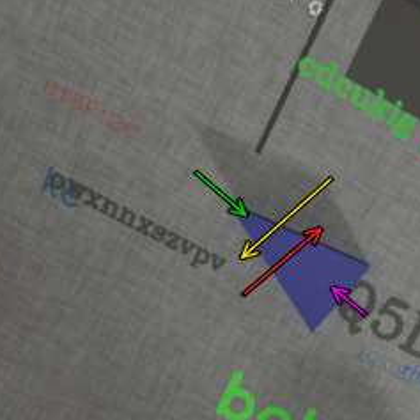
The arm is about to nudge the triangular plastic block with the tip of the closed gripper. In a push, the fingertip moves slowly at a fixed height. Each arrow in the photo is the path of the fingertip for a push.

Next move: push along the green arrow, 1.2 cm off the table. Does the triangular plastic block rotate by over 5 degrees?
No
